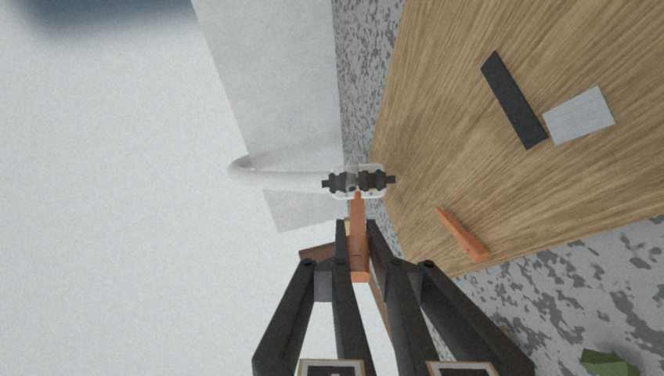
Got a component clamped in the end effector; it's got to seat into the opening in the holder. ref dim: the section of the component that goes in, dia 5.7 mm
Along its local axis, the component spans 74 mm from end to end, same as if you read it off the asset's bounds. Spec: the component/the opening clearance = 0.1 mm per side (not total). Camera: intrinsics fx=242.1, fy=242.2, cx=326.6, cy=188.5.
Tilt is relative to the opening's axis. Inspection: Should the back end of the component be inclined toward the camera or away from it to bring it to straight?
The back end should be inclined 3° toward the camera.
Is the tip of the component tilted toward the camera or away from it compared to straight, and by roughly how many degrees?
Toward the camera, 3°
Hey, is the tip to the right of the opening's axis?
yes
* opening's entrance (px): (352, 189)
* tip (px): (357, 193)
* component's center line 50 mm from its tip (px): (357, 243)
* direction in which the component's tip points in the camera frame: [0.10, -0.65, 0.76]
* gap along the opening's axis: 4.8 mm
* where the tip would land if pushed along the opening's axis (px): (357, 189)
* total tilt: 3°
